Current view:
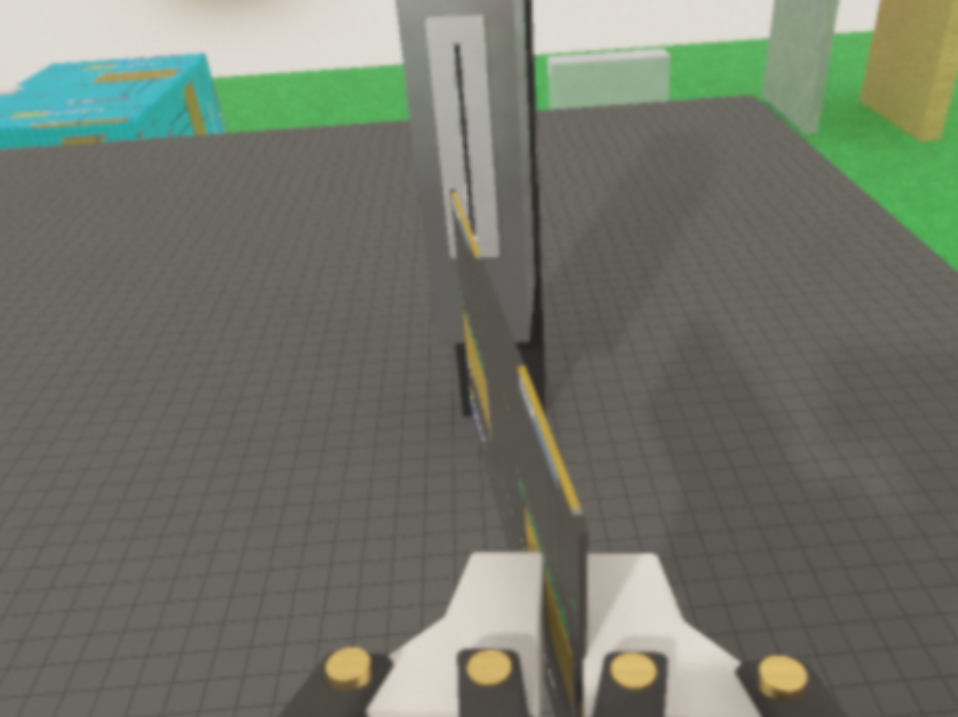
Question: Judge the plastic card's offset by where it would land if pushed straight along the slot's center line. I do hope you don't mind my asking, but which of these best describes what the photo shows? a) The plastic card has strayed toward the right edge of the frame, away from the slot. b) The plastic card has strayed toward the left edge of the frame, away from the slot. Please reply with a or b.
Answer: a

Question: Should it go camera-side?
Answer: Yes.

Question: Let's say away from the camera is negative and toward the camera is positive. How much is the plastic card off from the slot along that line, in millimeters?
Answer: -2 mm

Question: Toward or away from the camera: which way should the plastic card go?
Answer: Toward the camera

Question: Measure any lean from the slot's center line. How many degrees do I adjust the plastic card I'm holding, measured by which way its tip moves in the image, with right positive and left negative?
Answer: 15°

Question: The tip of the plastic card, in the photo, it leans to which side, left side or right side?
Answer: left
